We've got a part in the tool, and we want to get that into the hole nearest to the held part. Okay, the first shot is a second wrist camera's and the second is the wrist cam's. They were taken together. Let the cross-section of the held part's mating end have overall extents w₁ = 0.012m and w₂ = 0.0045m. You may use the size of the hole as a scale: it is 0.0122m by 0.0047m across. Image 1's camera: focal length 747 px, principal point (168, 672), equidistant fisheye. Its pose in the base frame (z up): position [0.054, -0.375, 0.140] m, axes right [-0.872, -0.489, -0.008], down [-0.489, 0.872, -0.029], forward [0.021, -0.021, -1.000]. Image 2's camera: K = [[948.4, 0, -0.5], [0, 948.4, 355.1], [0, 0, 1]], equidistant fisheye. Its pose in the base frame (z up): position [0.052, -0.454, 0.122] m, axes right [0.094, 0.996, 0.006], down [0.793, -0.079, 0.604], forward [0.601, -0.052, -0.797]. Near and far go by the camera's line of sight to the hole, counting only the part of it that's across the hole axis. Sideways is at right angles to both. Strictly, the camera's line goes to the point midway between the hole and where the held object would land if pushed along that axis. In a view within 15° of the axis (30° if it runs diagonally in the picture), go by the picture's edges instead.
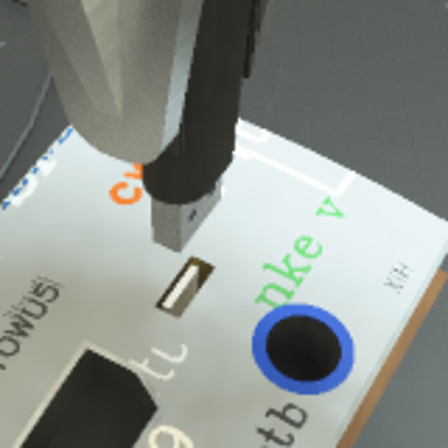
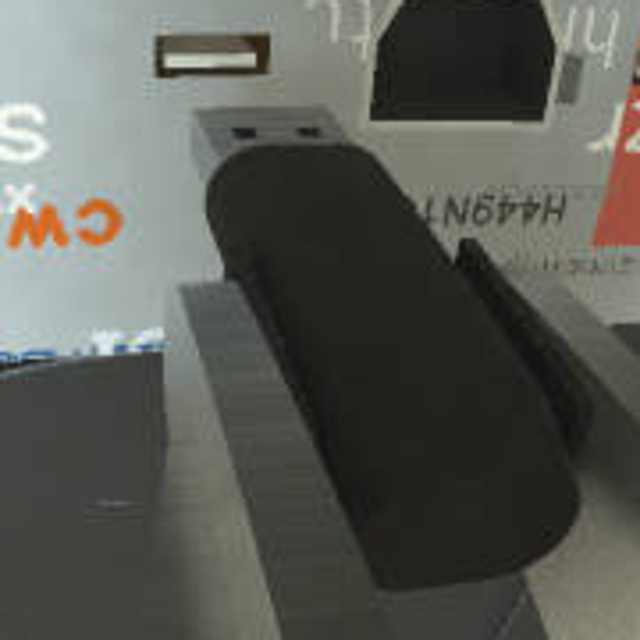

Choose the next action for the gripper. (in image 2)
It's lined up and straight, so guide it straight in.
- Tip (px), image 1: (187, 219)
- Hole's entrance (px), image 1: (185, 286)
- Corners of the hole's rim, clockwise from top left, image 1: (191, 255), (216, 266), (179, 319), (153, 306)
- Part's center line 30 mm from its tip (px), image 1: (191, 71)
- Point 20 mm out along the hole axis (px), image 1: (187, 217)
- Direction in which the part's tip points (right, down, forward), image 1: [0.01, 0.03, 1.00]
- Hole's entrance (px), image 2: (212, 55)
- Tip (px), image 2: (258, 129)
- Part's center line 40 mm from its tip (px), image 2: (430, 449)
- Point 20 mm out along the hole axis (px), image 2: (260, 132)
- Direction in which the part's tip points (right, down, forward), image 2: [-0.01, -0.60, 0.80]
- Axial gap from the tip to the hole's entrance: 19.3 mm
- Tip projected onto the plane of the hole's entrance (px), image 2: (212, 55)
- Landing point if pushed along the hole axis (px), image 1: (185, 286)
